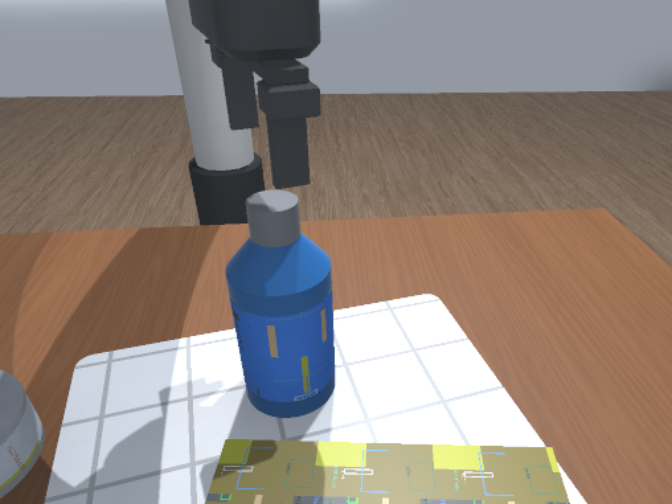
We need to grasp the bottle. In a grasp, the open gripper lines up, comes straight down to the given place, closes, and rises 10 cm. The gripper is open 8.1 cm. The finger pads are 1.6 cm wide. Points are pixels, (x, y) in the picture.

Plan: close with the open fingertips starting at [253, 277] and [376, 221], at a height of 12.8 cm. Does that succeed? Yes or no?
No
